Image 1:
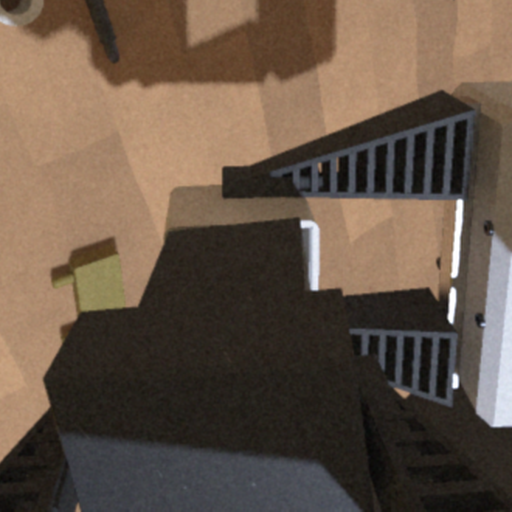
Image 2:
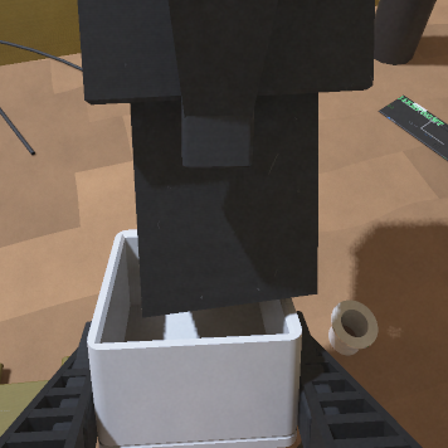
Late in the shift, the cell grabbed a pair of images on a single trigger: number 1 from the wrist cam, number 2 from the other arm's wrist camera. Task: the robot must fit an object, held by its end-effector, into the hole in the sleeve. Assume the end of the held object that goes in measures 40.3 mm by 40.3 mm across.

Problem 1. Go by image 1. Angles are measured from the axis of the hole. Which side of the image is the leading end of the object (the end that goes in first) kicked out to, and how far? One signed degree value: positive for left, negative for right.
-8°
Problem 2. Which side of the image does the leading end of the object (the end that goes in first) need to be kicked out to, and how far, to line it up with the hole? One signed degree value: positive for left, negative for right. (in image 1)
8°
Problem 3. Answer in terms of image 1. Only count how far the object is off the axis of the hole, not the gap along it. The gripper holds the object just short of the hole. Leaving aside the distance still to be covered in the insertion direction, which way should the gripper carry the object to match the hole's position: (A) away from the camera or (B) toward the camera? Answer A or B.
A
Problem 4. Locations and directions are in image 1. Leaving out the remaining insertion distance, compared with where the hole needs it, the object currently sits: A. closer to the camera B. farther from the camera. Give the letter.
A
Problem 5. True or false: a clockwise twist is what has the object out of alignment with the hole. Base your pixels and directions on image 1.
False
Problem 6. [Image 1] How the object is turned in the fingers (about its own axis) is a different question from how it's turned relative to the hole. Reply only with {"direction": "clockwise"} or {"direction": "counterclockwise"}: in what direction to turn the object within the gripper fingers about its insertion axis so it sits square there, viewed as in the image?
{"direction": "clockwise"}
